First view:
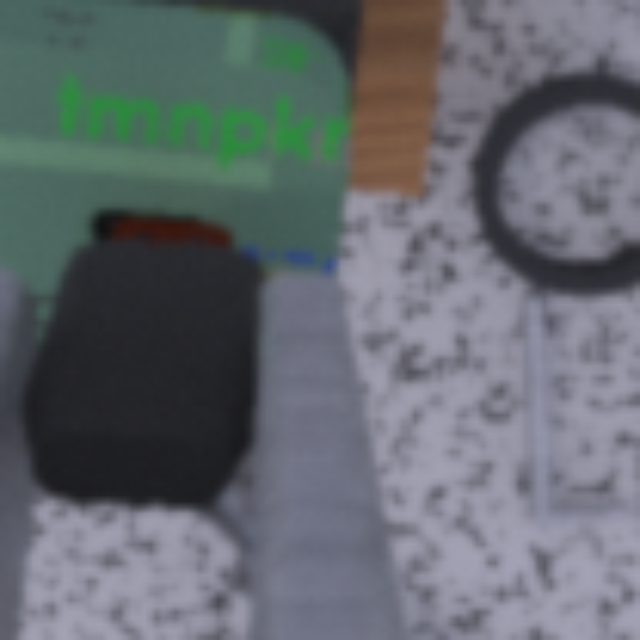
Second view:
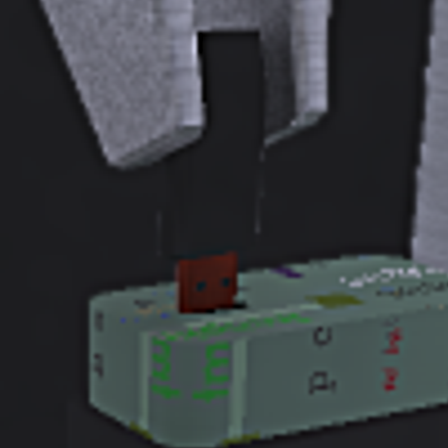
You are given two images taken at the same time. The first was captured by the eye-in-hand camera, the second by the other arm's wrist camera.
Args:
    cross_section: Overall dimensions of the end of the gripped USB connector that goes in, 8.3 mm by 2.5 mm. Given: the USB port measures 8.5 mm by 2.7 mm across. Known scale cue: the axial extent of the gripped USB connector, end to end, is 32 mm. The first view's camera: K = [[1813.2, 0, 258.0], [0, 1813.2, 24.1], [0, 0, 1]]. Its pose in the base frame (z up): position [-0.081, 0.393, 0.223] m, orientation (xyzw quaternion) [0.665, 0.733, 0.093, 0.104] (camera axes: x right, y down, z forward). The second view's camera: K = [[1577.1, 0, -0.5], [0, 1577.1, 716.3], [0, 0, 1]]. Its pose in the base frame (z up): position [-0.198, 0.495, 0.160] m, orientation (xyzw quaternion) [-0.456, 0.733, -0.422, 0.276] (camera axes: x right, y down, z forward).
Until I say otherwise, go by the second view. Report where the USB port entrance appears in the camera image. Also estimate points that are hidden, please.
(218, 308)
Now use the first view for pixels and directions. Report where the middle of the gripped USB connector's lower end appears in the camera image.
(174, 236)
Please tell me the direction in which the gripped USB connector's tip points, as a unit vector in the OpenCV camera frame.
[0.03, -0.27, 0.96]
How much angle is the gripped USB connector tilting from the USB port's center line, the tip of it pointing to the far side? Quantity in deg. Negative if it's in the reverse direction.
0
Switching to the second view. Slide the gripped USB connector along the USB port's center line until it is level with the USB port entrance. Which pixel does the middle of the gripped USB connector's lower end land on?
(206, 310)
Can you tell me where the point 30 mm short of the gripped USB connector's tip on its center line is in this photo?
(217, 46)
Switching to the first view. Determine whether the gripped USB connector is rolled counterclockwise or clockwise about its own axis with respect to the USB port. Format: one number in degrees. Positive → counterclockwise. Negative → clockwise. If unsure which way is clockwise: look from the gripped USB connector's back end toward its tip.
2
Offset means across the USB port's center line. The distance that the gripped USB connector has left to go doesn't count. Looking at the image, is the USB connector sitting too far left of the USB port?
No
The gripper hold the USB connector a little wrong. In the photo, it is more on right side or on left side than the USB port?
Right side
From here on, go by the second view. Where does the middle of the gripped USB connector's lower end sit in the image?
(206, 308)
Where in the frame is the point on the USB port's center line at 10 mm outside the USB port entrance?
(222, 225)
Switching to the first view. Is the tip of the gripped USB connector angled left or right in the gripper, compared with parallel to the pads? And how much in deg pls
0 deg
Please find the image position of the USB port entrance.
(150, 231)
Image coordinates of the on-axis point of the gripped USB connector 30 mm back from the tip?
(133, 456)
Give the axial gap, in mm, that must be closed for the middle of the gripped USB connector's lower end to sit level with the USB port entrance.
0.1 mm
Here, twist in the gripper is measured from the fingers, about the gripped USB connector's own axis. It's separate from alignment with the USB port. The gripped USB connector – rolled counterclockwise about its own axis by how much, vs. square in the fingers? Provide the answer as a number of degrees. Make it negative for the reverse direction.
-3
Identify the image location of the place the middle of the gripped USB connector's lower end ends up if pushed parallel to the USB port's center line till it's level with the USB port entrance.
(174, 235)
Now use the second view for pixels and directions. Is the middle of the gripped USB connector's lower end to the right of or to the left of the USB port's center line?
Left
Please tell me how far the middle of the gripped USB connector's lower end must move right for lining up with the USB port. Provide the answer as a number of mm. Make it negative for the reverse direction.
1.5
